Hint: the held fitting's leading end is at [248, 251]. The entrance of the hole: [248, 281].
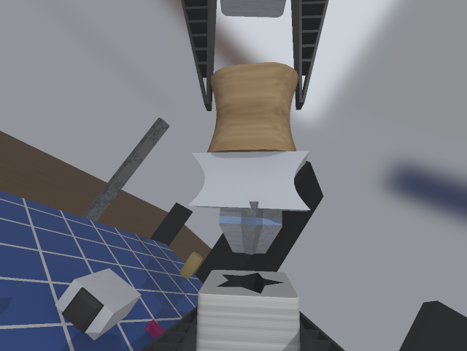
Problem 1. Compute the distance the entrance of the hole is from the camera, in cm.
12.7 cm
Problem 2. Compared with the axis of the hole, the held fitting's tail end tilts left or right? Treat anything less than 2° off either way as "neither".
neither
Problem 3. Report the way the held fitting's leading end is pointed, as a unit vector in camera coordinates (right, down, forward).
[-0.04, 0.99, -0.16]
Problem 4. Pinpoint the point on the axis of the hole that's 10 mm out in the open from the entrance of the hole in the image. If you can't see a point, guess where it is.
[248, 260]
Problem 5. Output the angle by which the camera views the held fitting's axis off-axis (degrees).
82°
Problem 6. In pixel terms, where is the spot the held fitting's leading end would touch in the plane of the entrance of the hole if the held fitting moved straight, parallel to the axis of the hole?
[248, 280]
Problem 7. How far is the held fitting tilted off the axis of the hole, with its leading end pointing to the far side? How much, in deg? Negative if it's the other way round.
-1
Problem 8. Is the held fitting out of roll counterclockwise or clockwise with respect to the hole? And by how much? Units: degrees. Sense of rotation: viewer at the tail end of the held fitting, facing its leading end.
Clockwise, 9°
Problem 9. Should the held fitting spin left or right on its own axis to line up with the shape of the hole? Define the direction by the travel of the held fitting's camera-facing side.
Right
